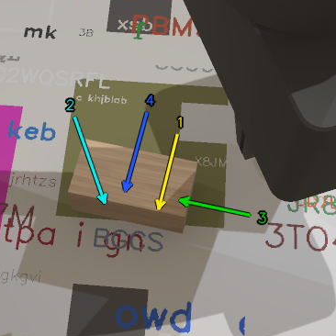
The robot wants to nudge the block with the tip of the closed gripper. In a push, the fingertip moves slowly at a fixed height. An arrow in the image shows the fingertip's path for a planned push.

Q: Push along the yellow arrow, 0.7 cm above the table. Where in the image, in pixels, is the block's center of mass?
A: (133, 186)

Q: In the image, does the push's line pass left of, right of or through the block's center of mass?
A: Right of it

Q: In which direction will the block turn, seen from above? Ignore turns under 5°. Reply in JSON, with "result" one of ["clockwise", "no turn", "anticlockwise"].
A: {"result": "clockwise"}
